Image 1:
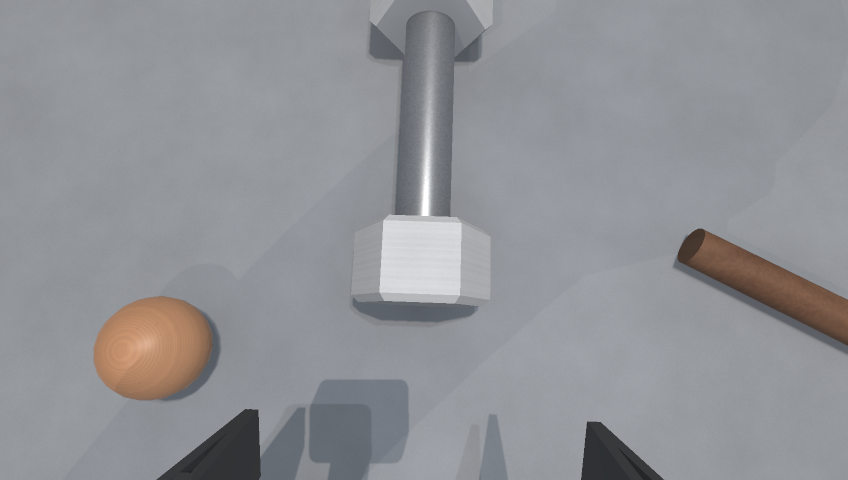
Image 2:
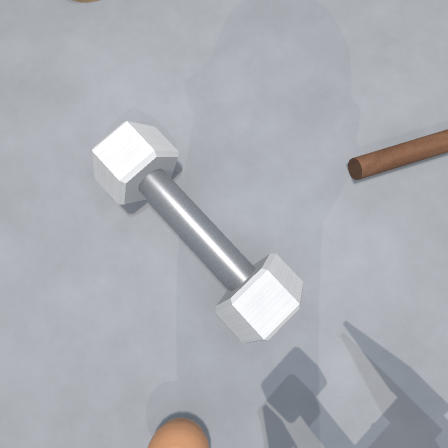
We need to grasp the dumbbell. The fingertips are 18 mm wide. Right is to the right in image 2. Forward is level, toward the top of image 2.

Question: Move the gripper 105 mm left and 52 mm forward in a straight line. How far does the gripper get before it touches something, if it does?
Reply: All the way
